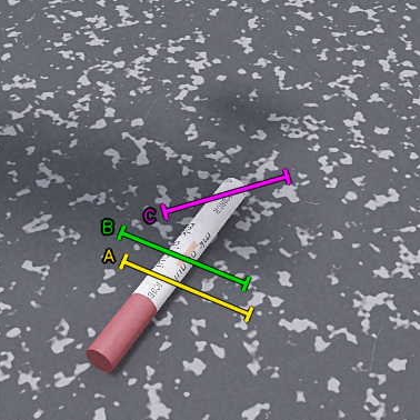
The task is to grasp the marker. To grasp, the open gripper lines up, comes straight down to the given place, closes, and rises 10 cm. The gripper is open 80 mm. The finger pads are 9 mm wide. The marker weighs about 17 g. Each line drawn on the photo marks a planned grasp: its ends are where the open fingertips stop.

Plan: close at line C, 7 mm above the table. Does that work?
No
